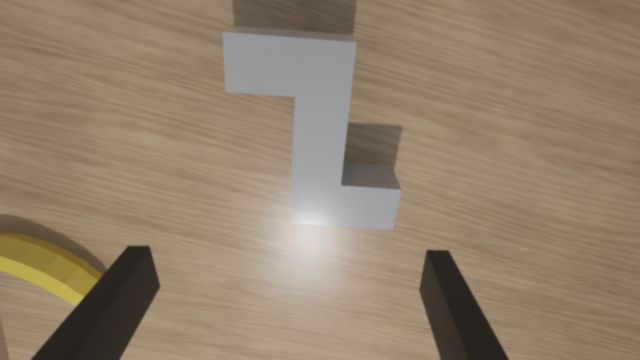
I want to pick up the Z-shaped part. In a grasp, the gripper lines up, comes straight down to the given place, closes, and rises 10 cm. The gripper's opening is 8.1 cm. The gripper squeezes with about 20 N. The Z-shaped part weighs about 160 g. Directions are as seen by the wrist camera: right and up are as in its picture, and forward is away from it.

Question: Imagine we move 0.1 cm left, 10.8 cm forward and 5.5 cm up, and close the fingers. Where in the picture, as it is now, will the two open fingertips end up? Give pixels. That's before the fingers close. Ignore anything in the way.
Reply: (236, 132) and (370, 134)

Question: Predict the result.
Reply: It's held firmly, and lifts cleanly.
